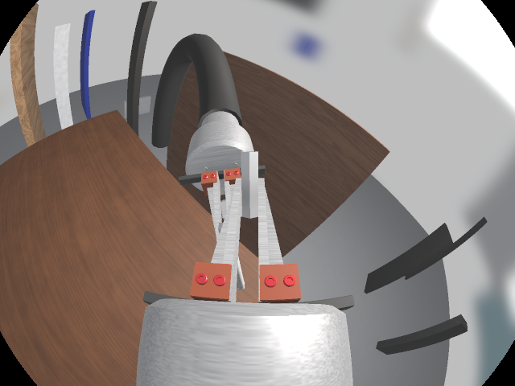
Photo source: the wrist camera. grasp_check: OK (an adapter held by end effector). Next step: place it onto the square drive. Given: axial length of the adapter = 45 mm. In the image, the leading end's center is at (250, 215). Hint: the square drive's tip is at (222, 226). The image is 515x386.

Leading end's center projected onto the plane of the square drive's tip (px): (251, 223)
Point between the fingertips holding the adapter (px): (250, 181)
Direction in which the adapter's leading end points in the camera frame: [0.00, 0.96, 0.26]
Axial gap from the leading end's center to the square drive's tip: 10 mm

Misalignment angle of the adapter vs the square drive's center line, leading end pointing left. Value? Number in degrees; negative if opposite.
+6

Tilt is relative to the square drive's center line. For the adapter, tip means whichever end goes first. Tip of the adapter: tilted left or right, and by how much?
Left by 6°
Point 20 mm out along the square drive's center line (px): (218, 209)

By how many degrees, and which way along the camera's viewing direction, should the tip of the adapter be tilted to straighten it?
29° away from the camera

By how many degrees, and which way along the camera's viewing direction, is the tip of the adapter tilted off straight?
29° toward the camera
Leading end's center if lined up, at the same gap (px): (220, 217)
